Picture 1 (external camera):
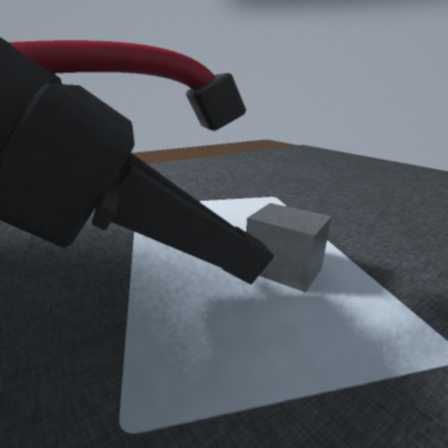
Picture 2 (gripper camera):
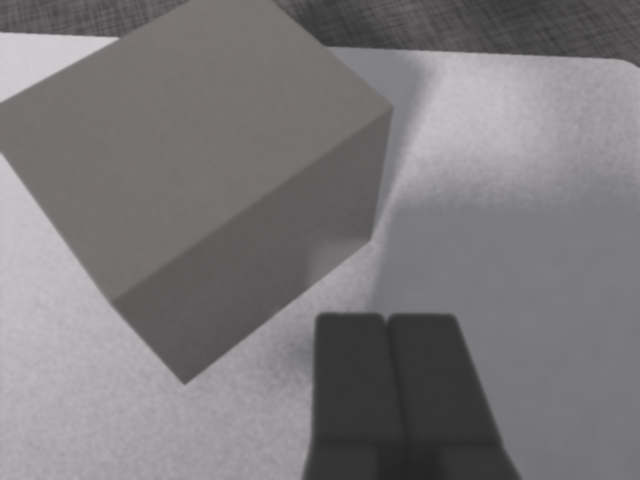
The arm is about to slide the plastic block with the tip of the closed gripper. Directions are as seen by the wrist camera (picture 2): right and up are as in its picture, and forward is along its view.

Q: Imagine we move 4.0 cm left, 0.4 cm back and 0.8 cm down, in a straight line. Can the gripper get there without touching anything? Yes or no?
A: Yes
